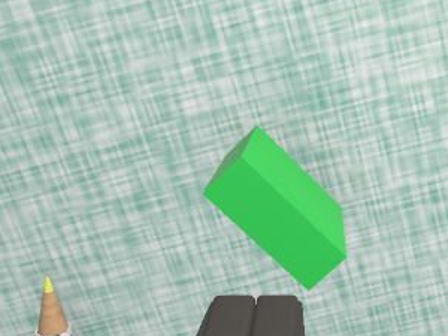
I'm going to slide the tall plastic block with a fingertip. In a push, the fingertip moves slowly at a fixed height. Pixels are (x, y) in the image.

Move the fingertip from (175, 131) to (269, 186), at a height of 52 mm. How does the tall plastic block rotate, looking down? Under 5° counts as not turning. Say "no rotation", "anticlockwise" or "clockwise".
clockwise
